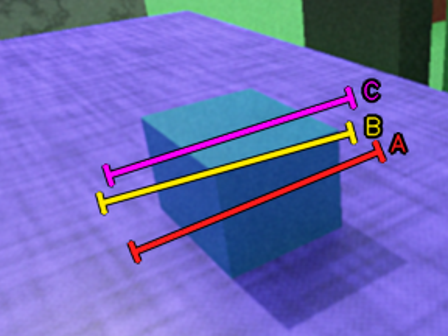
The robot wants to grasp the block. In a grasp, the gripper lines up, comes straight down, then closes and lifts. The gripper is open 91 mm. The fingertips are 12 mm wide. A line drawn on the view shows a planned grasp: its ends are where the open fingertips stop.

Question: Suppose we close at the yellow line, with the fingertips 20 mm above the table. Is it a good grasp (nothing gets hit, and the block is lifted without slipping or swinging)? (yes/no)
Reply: yes
